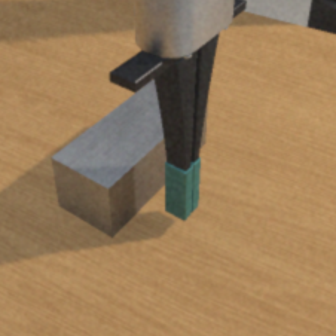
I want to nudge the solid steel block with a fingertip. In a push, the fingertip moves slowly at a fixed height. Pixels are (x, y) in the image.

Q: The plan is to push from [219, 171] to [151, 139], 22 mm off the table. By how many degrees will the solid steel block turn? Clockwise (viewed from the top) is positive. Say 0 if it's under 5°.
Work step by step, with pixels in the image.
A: In the image, it goes mostly left.
The center of mass is at [136, 149].
The push's line passes above the center of mass.
Pushing left, above the center of mass, turns it counterclockwise.
Answer: -19
